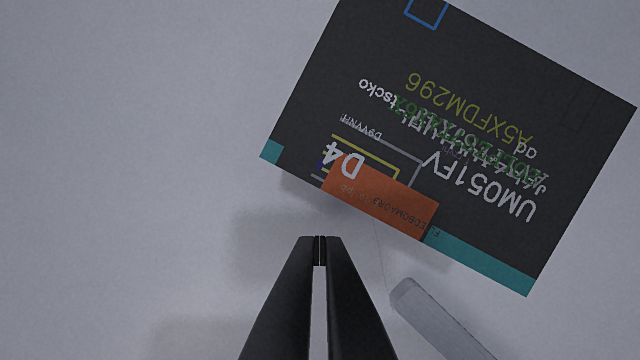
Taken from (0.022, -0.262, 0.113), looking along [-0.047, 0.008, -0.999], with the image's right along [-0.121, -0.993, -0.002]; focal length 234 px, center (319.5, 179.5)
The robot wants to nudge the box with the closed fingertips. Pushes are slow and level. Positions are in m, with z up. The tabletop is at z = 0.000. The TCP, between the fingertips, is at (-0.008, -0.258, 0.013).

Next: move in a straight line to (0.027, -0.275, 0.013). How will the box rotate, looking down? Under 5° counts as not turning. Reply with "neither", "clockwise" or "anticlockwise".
clockwise

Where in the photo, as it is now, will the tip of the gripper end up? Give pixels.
(348, 154)

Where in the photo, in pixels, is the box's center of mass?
(413, 141)

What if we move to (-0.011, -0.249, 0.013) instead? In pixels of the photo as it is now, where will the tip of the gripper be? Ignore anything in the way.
(300, 247)

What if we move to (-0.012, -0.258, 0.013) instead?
(320, 247)
